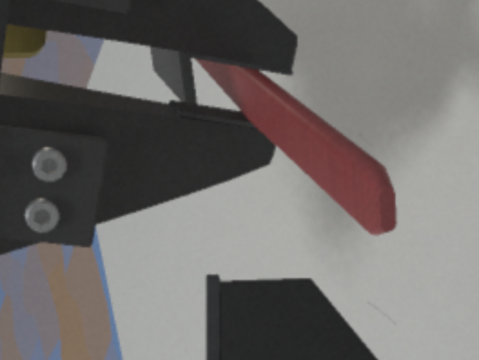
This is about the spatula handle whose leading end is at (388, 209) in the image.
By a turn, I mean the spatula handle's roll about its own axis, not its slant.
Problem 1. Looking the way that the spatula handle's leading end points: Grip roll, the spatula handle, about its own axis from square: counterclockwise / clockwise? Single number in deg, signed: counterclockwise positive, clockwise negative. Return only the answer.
-18
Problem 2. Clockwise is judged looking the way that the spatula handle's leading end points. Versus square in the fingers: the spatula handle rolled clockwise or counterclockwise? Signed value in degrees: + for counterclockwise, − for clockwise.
-18
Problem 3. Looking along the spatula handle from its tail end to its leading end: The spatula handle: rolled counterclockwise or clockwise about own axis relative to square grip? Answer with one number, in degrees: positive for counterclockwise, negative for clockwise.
-18
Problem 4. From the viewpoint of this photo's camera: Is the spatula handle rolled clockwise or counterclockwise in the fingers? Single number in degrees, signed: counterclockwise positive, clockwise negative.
18
